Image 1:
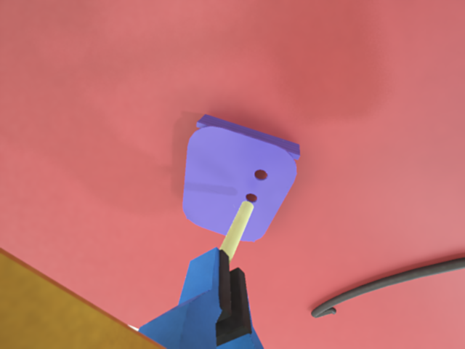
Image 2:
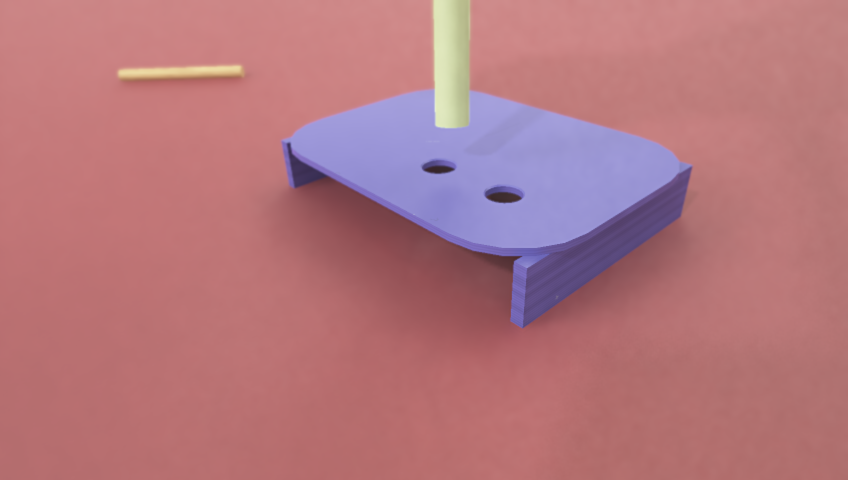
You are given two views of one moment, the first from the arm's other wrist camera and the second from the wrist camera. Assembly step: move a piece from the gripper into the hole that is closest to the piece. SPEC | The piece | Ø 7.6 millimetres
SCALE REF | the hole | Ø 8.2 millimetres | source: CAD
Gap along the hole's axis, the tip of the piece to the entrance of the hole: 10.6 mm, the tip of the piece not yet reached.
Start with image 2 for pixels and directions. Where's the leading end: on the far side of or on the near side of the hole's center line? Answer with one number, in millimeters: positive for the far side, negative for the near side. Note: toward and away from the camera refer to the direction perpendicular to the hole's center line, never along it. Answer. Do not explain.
-1.3
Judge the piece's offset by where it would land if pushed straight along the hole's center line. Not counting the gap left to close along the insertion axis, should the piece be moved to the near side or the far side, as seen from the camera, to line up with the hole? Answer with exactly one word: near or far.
far
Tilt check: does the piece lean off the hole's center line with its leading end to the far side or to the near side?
Near side
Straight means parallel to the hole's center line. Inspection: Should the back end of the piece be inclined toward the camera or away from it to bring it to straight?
The back end should be inclined 10° toward the camera.
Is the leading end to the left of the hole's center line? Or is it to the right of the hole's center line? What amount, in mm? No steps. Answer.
Right, 3.2 mm
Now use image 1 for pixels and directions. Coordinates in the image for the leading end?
[247, 205]
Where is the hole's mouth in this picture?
[251, 198]
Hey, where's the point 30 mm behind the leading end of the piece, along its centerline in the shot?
[228, 247]
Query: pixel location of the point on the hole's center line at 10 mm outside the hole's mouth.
[248, 208]
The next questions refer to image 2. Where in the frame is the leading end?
[452, 124]
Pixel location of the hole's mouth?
[439, 165]
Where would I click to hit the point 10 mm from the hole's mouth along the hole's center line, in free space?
[438, 125]
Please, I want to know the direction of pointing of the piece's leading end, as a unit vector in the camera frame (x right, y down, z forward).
[0.02, 0.93, 0.37]
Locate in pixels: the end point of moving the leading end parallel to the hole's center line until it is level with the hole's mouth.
[452, 167]
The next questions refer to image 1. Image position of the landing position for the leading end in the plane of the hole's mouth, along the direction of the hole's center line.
[250, 194]
